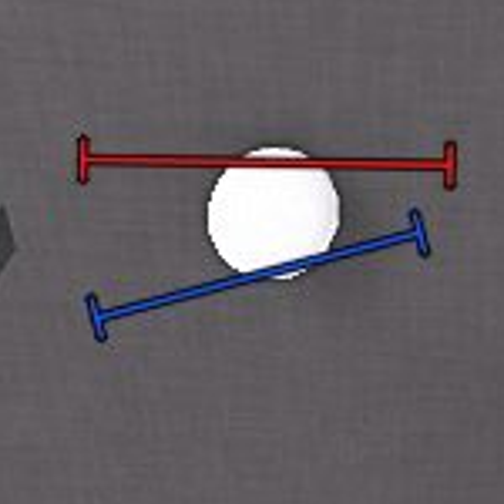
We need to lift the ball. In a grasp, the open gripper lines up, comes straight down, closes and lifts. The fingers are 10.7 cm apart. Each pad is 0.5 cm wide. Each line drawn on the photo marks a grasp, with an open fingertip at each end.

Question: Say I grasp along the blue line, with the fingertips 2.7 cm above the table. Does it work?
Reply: No.
